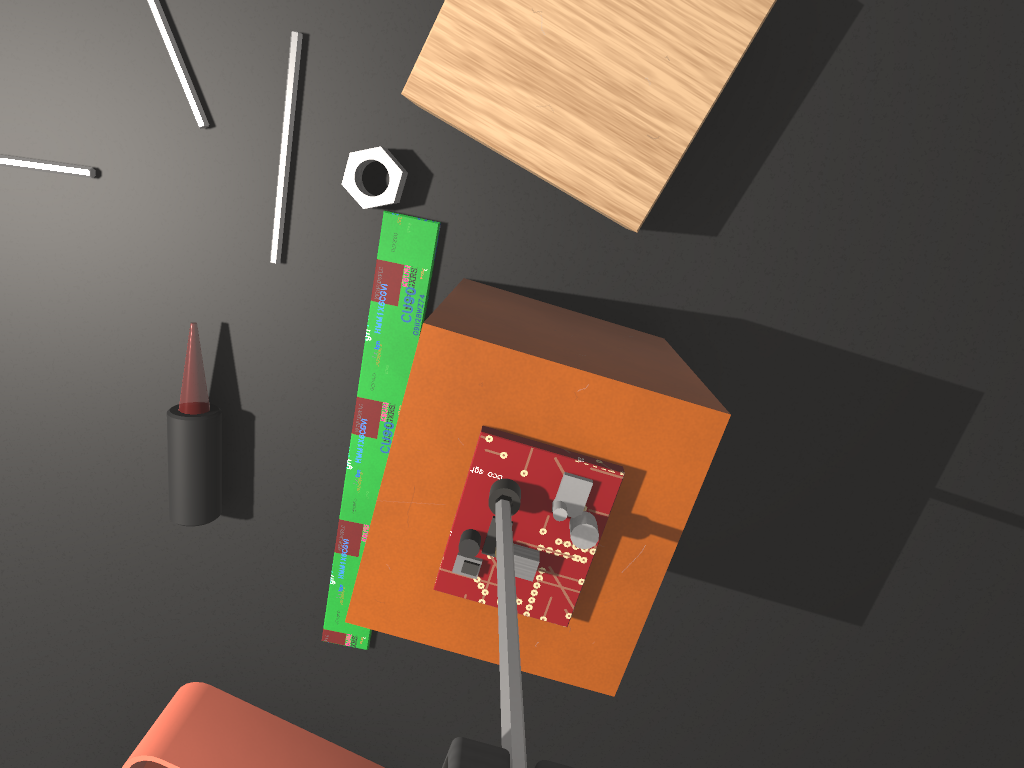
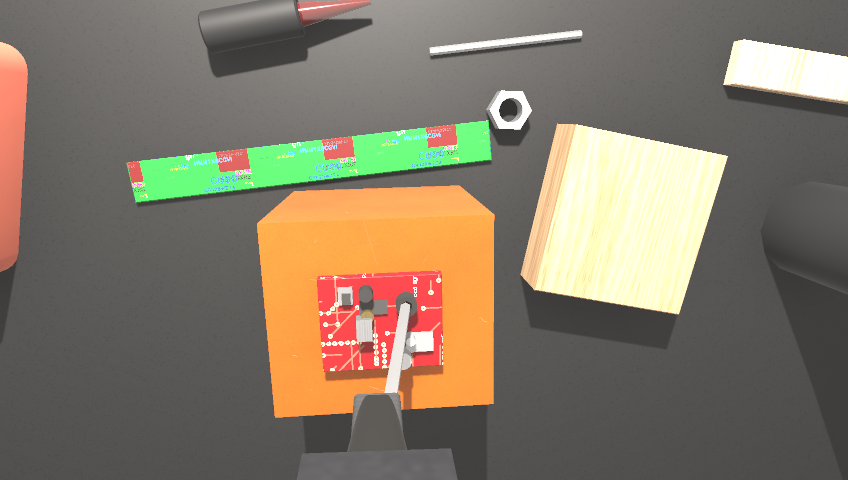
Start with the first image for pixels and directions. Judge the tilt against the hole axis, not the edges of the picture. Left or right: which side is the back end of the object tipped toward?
Right

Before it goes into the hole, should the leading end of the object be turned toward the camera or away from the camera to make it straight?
away

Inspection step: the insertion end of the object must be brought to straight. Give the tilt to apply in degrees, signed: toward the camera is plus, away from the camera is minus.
-8.5°

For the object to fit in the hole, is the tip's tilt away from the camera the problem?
No
